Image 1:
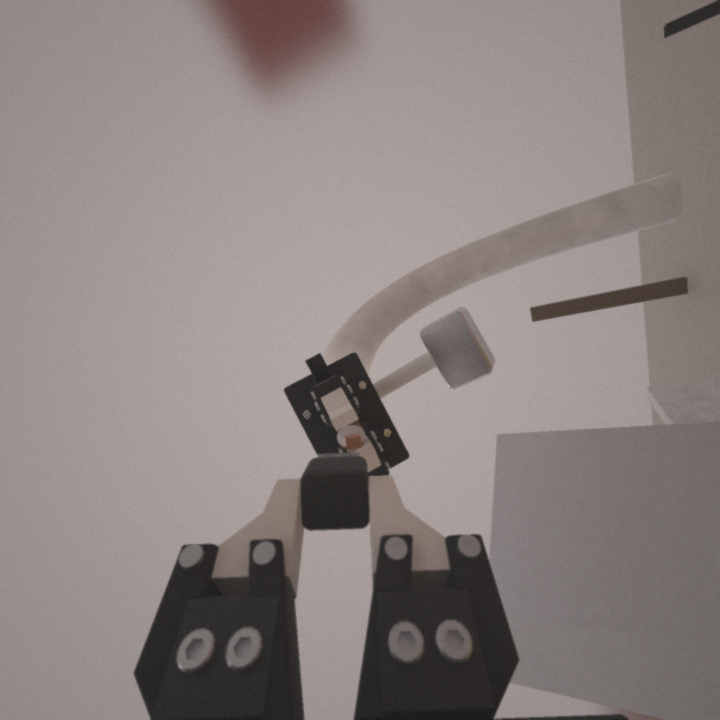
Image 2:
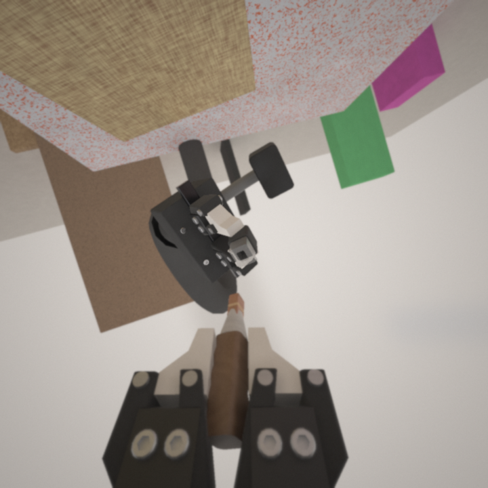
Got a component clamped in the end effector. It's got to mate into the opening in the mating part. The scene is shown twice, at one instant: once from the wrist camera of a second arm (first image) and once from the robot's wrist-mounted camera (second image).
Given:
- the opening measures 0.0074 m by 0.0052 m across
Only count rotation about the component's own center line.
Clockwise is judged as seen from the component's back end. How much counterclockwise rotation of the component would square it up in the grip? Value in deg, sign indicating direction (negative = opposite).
-22
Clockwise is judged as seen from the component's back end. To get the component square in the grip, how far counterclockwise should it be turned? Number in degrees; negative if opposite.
-22
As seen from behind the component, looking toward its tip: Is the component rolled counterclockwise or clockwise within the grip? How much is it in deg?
counterclockwise, 22 degrees
